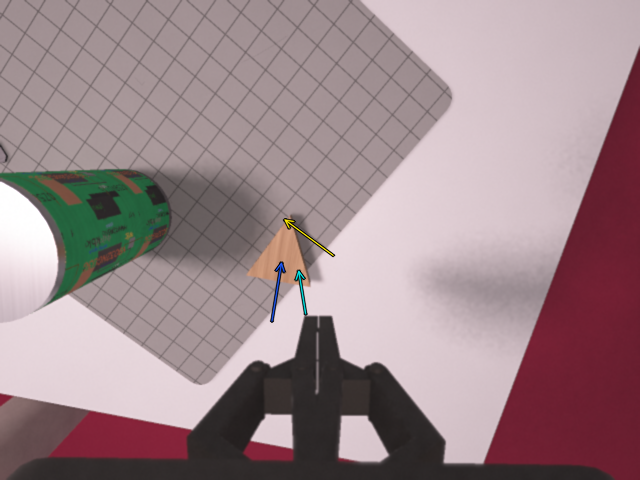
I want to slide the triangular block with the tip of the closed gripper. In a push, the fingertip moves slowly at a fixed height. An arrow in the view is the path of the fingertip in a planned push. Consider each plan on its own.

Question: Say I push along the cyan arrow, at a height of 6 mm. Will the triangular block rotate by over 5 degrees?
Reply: Yes

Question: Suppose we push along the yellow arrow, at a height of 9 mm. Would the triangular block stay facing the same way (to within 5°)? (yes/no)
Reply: no
